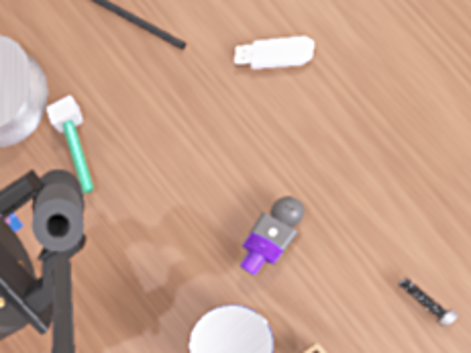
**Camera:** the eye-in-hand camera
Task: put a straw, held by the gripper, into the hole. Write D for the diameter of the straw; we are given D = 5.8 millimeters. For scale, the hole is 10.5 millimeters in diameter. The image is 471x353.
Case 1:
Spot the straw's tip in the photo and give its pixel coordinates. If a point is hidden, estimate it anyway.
(62, 264)
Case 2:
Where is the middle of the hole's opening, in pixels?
(58, 225)
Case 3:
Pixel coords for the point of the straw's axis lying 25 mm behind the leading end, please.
(62, 292)
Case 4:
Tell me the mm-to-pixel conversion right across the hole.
2.4
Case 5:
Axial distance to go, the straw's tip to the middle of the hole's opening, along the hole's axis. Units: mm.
Hard to tell at this size: probably 39 to 63 mm. A closer look would help.
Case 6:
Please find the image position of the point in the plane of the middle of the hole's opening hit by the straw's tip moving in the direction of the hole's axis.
(62, 226)
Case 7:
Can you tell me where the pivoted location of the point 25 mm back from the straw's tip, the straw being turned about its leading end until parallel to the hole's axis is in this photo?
(62, 292)
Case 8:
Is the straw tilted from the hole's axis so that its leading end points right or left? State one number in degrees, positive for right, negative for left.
0
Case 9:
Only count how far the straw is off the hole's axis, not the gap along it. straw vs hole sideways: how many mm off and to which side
2 mm, right
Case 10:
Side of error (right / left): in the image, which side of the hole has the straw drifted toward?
Right
